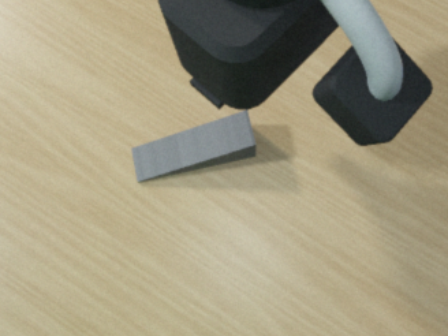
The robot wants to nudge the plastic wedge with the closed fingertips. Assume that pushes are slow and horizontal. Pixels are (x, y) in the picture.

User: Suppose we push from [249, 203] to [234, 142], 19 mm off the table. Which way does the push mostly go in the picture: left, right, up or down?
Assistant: up

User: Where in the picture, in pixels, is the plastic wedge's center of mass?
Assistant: [208, 145]

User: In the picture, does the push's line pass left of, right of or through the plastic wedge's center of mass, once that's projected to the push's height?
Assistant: Right of it

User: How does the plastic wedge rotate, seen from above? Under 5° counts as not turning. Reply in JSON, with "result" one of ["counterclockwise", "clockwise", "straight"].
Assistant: {"result": "counterclockwise"}
